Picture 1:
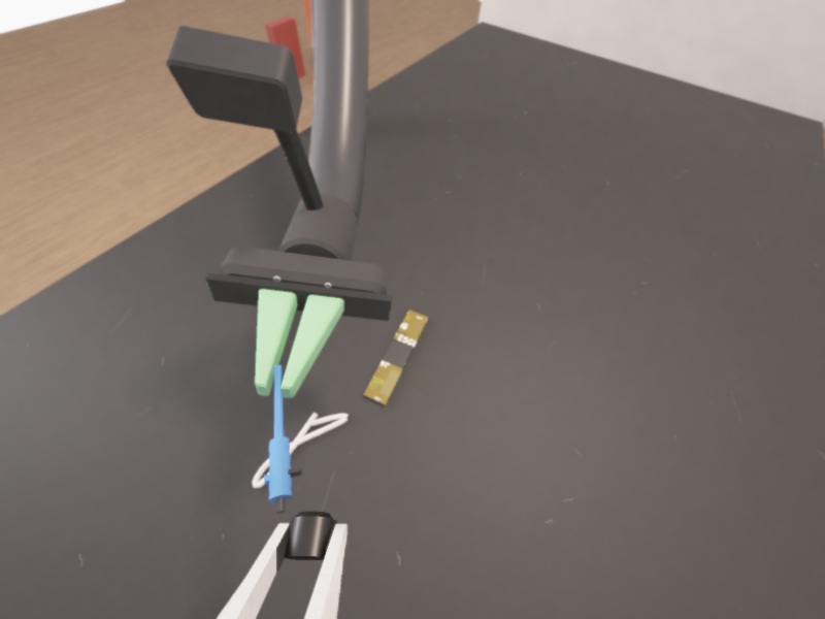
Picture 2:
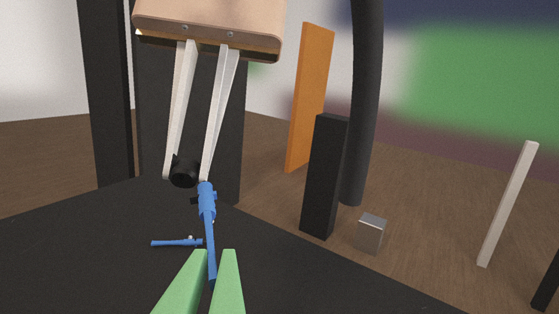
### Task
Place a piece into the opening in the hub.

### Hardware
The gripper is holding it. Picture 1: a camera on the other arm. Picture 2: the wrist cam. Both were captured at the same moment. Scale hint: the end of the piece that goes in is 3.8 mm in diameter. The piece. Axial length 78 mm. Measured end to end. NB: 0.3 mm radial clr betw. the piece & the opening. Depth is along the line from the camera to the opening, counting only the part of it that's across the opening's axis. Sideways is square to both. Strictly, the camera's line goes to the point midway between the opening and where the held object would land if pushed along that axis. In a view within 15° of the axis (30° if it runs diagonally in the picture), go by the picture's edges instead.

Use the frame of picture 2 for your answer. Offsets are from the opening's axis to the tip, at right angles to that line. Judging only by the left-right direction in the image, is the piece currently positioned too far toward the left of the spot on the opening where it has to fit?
No

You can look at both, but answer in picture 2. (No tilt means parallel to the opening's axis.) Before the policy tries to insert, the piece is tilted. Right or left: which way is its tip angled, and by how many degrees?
Left, 15.3 degrees

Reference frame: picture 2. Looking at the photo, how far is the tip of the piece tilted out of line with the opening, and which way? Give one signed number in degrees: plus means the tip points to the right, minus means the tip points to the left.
-15.3°

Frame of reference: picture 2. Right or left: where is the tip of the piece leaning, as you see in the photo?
left
